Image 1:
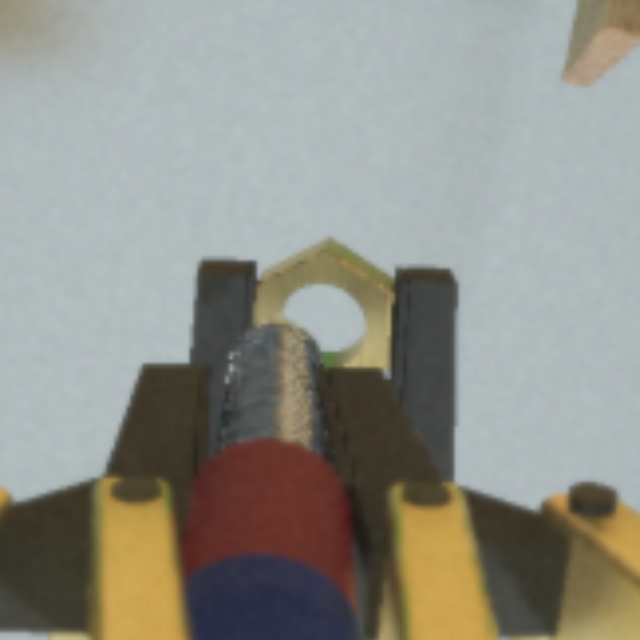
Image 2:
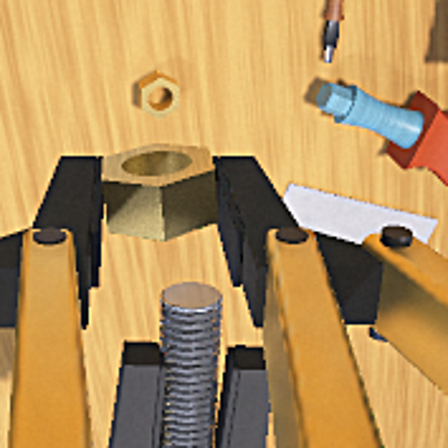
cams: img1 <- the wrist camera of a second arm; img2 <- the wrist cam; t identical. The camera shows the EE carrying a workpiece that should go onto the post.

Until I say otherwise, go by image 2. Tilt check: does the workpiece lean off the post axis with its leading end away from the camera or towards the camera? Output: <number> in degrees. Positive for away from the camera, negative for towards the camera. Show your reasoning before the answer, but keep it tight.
If it were straight, the workpiece would be seen about 69° from end-on
It's seen about 66° from end-on
Its back end leans 69 - 66 = 3° towards the camera, so its leading end points away from the camera
=> 3
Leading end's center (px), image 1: x=321, y=328
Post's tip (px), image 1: x=277, y=362
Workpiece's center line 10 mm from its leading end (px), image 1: x=327, y=311
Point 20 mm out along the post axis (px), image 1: x=279, y=318
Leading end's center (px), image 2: x=161, y=216
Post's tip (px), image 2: x=191, y=294
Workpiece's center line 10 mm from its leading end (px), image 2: x=157, y=164
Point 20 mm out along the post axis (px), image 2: x=195, y=194
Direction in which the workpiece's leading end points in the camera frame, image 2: [0.09, 0.95, 0.31]
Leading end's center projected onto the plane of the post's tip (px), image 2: x=160, y=294
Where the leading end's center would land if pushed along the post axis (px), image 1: x=322, y=363

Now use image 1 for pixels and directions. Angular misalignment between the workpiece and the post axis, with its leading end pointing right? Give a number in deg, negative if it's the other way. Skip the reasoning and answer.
-6

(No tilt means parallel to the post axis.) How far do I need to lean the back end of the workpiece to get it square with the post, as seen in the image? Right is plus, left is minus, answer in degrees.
-6°
